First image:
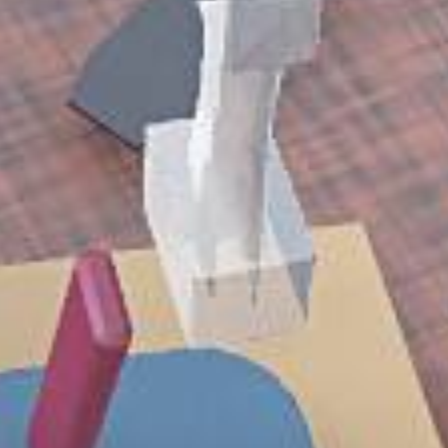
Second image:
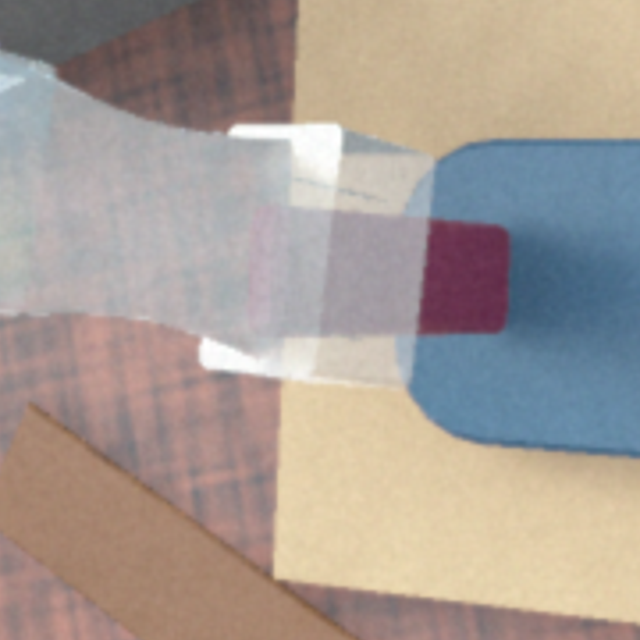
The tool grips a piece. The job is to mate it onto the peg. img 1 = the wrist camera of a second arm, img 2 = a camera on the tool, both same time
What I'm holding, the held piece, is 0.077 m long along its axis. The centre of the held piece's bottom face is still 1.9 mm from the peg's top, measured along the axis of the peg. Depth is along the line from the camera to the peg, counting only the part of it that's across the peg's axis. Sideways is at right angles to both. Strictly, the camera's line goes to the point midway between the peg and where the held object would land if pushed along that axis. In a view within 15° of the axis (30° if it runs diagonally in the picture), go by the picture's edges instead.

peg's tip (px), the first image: (105, 292)
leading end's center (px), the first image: (223, 265)
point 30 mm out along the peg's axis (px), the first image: (157, 126)
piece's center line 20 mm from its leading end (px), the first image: (232, 142)
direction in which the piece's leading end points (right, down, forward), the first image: [0.11, 0.61, 0.79]
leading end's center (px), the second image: (369, 269)
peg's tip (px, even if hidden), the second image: (261, 270)
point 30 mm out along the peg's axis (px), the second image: (29, 262)
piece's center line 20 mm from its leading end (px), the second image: (204, 233)
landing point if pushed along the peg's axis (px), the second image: (380, 269)
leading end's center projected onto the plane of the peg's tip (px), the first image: (219, 274)
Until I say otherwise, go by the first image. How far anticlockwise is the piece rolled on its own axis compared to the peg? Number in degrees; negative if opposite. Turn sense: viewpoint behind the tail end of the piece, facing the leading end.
0
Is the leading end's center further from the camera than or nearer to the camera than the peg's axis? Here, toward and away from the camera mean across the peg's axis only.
further
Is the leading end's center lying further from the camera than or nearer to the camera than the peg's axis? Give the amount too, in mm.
6.6 mm further
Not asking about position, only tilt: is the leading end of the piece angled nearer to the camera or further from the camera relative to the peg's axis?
nearer
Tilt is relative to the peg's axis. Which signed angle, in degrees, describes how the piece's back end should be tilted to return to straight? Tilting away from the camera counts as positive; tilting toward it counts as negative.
-2°
